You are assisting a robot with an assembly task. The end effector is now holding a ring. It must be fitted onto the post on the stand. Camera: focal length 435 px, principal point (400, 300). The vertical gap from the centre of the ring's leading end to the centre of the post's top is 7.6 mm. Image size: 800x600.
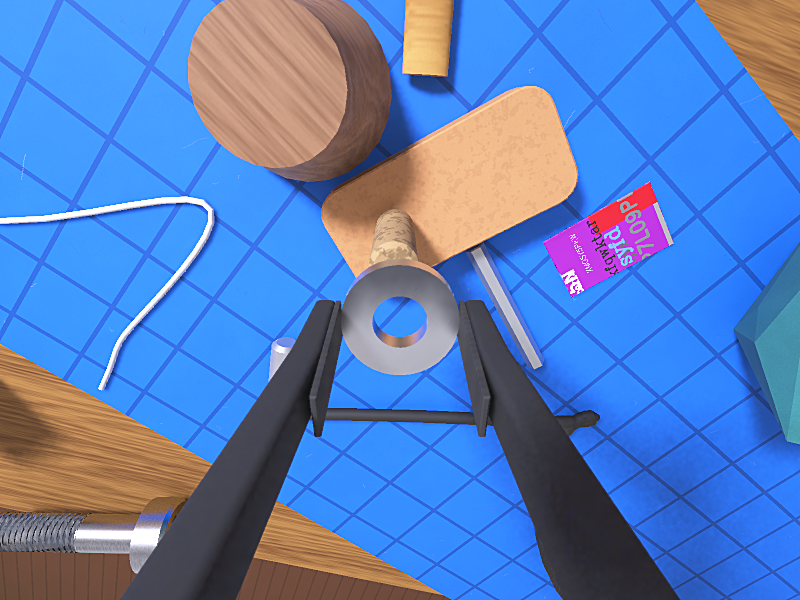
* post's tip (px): (393, 267)
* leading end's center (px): (399, 312)
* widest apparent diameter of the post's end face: 39 px
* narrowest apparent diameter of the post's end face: 37 px
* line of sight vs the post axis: 20 degrees
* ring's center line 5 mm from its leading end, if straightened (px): (399, 320)
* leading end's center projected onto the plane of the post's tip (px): (399, 302)

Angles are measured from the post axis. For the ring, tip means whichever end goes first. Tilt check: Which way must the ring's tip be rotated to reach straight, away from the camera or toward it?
The tip must be rotated 4° toward the camera.

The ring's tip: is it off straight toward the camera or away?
Away, by 4°.

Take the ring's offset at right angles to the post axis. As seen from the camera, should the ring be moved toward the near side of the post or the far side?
near

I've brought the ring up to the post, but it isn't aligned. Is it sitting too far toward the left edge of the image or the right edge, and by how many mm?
The right edge, 2.0 mm

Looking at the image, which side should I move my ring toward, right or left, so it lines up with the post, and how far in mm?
Left, 2.0 mm
